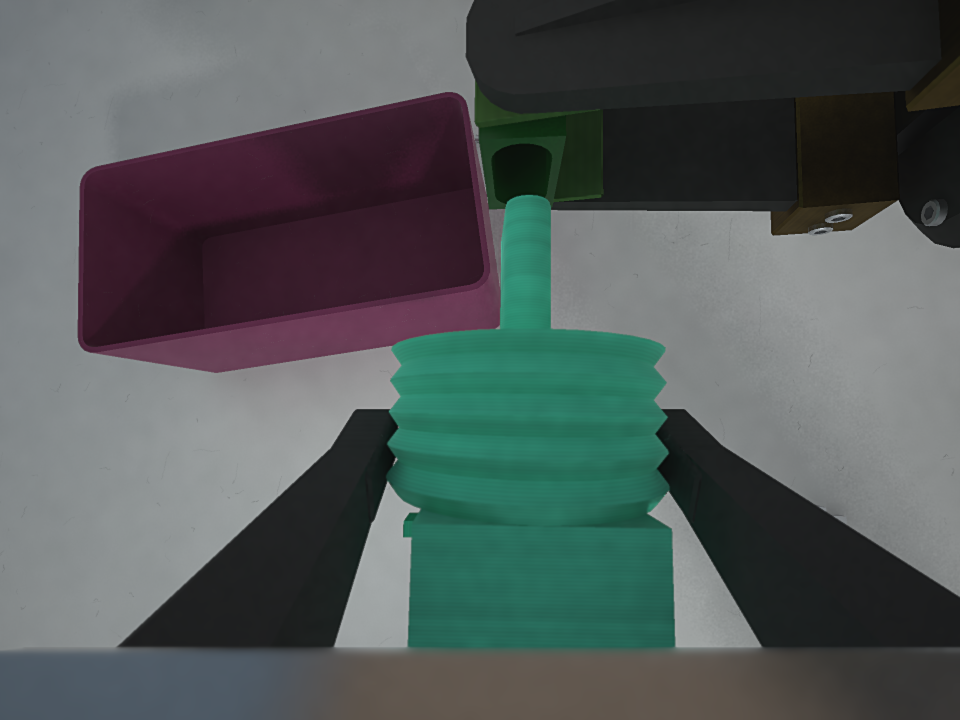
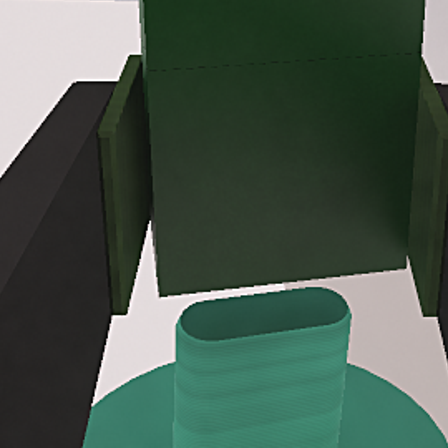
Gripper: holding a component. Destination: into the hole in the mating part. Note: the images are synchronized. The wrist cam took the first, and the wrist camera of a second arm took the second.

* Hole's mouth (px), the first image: (521, 178)
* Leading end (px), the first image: (524, 221)
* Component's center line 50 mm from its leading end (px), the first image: (521, 479)
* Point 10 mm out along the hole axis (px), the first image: (521, 227)
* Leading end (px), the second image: (265, 312)
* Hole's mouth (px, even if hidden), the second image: (273, 247)
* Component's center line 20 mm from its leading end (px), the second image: (258, 432)
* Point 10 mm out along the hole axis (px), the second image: (273, 313)
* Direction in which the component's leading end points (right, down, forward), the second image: [0.05, -0.93, -0.36]
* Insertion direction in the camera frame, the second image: [0.00, -0.93, -0.36]
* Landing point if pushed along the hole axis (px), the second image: (265, 250)
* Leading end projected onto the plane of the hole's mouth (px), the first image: (523, 176)
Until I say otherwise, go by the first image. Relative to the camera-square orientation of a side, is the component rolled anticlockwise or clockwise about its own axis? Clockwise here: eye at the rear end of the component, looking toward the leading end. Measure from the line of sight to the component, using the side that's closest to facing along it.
Clockwise
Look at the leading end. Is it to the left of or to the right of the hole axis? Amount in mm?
Right, 0.5 mm
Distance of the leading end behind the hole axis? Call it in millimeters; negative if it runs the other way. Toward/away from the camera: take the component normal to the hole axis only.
-1.1
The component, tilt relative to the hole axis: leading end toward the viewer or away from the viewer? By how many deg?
Away, 2.8 degrees
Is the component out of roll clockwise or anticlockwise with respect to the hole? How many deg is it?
Clockwise, 4.6 degrees
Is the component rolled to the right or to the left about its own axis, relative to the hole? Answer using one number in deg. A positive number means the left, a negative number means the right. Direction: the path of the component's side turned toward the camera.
-4.6
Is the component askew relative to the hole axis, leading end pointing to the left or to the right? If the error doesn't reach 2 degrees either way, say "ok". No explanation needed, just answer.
ok
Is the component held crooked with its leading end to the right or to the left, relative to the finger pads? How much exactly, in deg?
Right, 1.1 degrees
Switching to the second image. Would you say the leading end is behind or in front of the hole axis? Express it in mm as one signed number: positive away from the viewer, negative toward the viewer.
-0.7
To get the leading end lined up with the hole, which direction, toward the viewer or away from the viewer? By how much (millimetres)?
Away, 0.7 mm
